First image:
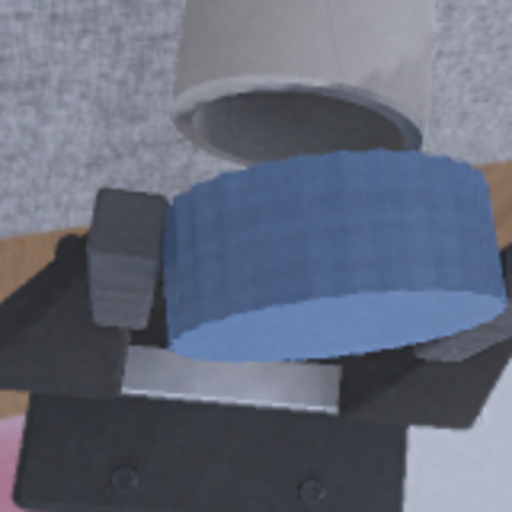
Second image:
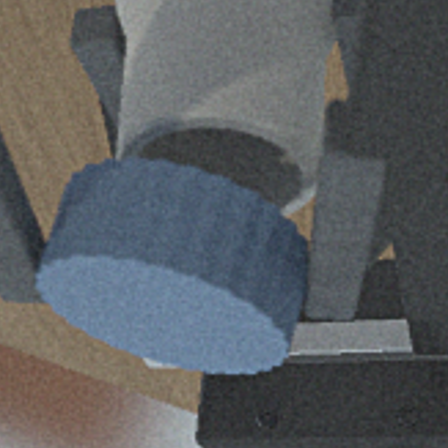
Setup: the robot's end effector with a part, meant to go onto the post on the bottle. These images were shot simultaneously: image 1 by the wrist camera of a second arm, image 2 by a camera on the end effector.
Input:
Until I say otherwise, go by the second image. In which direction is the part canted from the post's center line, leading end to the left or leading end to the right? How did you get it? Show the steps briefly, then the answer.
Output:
Leading end at [189, 233]
10 mm back along its center line: [170, 298]
If it were straight, that would be at [184, 299]
The difference has a component of 14.2 px to the left
At about 7.45 px/mm, that's 14.2 / 7.45 = 1.9 mm
Its back end leans asin(1.9 / 10) = 11° that way, so its leading end points to the right
Final answer: Right

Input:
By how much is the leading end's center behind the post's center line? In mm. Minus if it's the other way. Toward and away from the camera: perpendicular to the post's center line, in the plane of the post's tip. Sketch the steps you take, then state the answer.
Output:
The second image: leading end at [189, 233], post at [218, 177]
The first image: leading end at [327, 205], post at [299, 134]
Let g be the gap along the axis, d the offset away from the second image's camera, and s the offset to the right in the second image
s ≈ -3.5 mm
In the second image it looks 7.7 mm out along the axis: 0.85 g + 0.52 d + 0.01 s = 7.7
In the first image it looks 7.3 mm out along the axis: 0.93 g - 0.36 d - 0.08 s = 7.3
Solving: g = 8.1 mm, d = 1.6 mm
Final answer: 1.6
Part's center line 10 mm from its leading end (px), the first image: [337, 296]
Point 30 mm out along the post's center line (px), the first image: [271, 409]
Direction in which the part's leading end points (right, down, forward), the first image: [-0.14, -0.94, 0.31]
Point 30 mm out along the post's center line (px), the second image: [205, 380]
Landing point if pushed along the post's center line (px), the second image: [193, 180]
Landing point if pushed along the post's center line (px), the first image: [334, 135]
